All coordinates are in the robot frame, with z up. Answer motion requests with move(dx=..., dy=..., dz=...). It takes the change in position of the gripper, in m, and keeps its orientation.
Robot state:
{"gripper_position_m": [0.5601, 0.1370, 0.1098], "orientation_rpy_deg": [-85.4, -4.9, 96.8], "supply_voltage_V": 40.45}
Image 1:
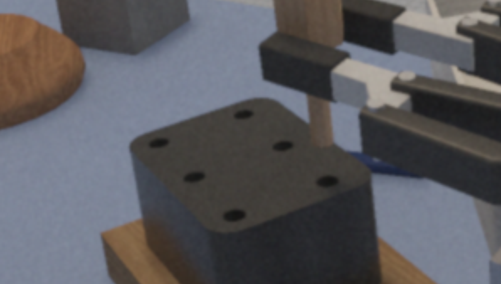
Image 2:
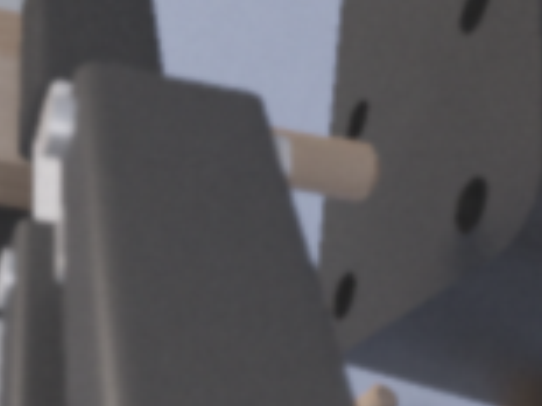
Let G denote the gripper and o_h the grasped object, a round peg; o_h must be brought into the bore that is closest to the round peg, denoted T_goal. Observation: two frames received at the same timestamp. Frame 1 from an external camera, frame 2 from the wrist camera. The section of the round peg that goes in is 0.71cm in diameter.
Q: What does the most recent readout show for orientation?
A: [-85.4, -4.9, 96.8]
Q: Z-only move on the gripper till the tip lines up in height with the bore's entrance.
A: move(dx=0.0000, dy=0.0000, dz=-0.0133)
